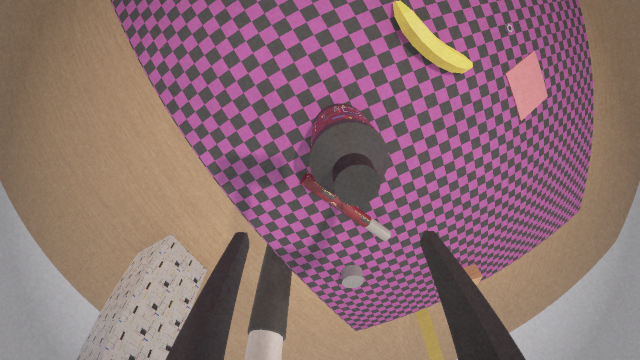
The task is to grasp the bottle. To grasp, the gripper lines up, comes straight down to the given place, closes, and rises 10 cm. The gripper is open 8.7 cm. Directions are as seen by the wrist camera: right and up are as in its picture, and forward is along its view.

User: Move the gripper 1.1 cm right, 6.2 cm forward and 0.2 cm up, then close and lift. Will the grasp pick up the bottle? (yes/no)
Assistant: no
